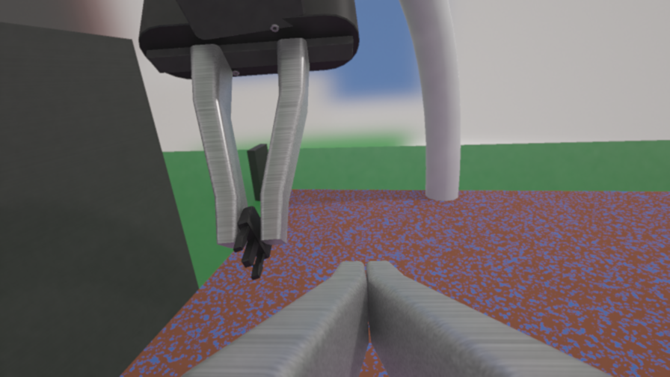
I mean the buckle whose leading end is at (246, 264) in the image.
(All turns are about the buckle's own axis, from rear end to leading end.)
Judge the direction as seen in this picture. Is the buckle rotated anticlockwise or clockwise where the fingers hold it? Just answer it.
anticlockwise
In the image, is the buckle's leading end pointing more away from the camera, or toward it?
toward
